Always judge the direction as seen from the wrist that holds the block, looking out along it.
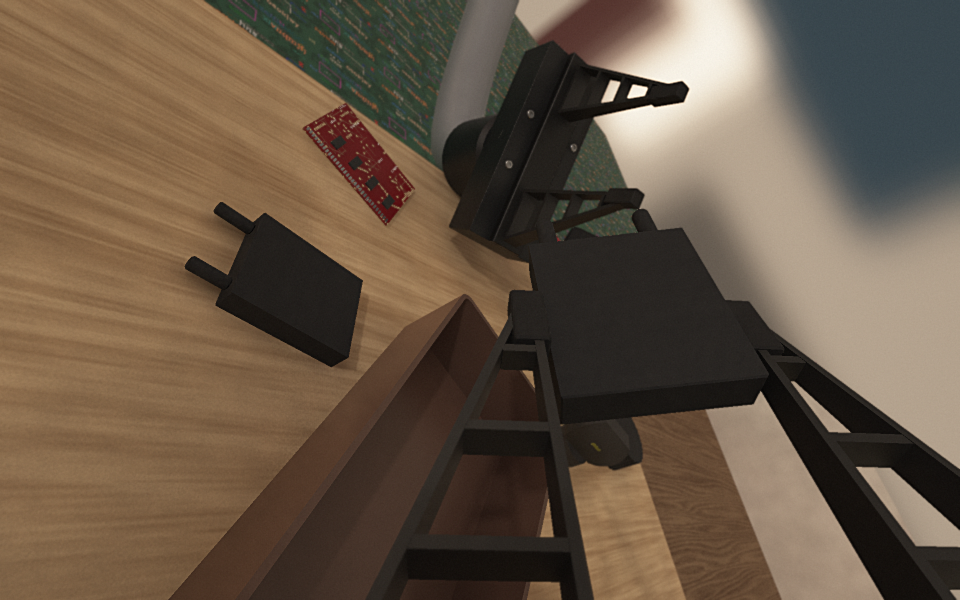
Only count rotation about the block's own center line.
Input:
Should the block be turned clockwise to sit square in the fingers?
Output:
Yes

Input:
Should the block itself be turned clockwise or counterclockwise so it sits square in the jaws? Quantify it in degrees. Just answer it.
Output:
Clockwise, 9°
